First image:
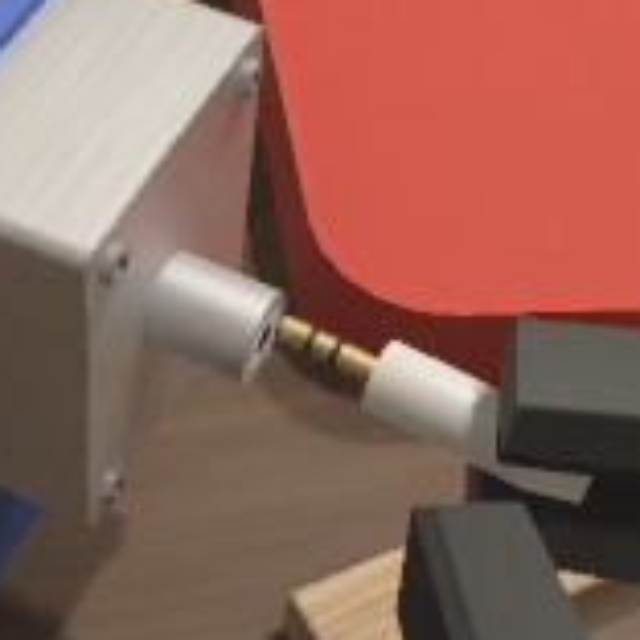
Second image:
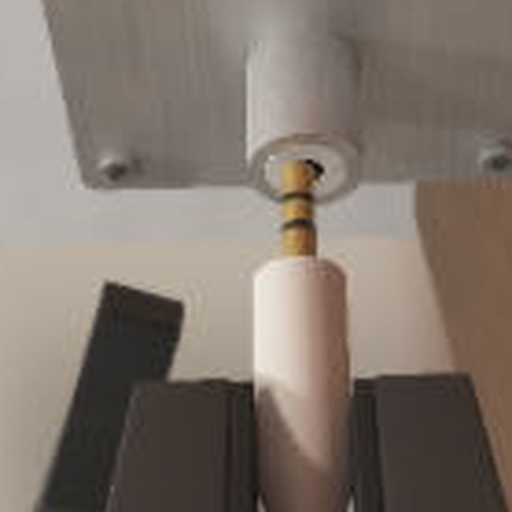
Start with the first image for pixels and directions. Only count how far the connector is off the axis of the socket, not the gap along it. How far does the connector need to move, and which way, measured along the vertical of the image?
2.2 mm toward the bottom
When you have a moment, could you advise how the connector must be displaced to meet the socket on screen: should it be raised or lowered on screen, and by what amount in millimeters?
Lowered, 2.2 mm
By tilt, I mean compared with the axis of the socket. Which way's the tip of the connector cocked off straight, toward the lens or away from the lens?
Away
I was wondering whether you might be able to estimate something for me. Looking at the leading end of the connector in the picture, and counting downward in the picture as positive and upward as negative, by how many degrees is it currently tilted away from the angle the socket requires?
-2°
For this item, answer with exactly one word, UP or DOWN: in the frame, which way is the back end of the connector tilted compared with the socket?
DOWN
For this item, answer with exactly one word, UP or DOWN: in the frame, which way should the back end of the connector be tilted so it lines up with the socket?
UP
